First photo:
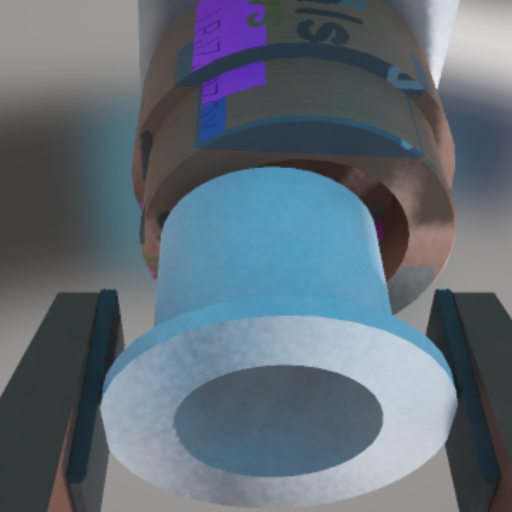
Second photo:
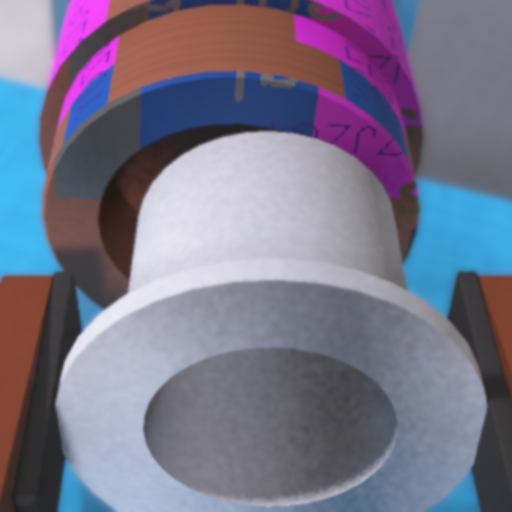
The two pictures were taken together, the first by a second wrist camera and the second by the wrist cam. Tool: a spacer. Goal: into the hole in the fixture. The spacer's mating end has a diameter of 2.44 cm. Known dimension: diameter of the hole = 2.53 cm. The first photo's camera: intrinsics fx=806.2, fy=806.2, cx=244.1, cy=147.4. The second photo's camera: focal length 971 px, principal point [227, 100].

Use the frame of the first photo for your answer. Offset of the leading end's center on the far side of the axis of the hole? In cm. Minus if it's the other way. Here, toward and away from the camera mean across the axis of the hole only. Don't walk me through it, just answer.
-0.05
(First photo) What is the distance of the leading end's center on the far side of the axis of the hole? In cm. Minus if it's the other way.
-0.05
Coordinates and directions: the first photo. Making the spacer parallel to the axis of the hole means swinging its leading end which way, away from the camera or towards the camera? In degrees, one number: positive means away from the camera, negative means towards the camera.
2
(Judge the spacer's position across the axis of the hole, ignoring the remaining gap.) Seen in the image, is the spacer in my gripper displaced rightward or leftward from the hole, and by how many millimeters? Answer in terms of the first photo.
Leftward, 3.4 mm
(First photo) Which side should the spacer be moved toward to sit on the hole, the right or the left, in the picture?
right
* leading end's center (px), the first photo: [268, 246]
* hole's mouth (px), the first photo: [297, 244]
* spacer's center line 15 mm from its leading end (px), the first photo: [274, 359]
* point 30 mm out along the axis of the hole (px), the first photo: [318, 498]
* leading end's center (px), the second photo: [266, 233]
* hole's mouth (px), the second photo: [230, 227]
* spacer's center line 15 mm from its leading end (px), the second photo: [268, 358]
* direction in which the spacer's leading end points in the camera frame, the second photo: [0.02, -0.57, 0.82]
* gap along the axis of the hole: 0.06 cm
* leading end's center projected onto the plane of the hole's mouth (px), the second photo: [265, 229]
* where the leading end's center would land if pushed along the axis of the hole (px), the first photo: [268, 242]
